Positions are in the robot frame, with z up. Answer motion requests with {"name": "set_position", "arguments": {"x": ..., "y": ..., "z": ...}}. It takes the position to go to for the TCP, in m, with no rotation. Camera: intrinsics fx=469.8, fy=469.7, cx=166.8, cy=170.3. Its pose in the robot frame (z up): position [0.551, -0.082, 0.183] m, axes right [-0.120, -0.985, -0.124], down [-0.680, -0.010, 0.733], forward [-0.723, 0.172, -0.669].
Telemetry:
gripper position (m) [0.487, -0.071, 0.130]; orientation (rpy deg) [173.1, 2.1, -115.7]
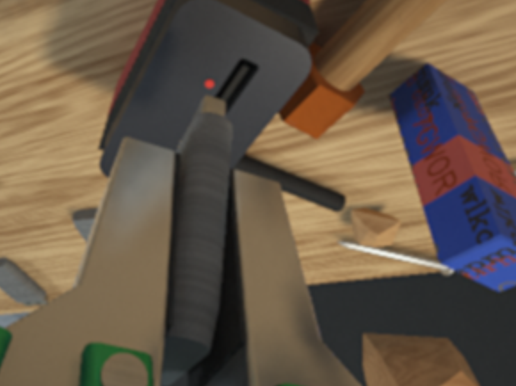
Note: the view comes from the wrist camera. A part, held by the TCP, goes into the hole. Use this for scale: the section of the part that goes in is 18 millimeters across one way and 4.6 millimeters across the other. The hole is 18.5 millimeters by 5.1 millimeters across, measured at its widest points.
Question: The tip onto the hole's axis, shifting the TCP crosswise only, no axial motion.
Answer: {"name": "set_position", "arguments": {"x": 0.483, "y": -0.077, "z": 0.130}}
